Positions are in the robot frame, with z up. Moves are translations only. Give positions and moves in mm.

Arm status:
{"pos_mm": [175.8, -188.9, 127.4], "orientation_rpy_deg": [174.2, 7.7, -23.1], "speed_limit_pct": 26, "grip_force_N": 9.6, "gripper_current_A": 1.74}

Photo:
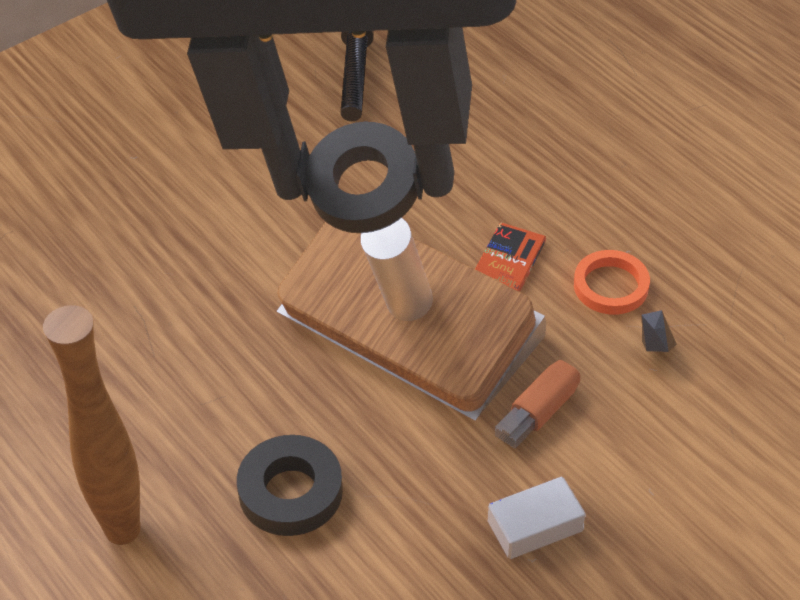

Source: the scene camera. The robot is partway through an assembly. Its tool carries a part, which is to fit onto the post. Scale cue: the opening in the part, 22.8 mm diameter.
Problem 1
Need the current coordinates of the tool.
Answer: [175.8, -188.9, 127.4]
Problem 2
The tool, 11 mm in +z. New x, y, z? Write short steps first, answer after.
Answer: Now at [175.8, -188.9, 127.4]
Move by [0.0, 0.0, 11.0]
x: 175.8 + 0.0 = 175.8
y: -188.9 + 0.0 = -188.9
z: 127.4 + 11.0 = 138.4
So: [175.8, -188.9, 138.4]
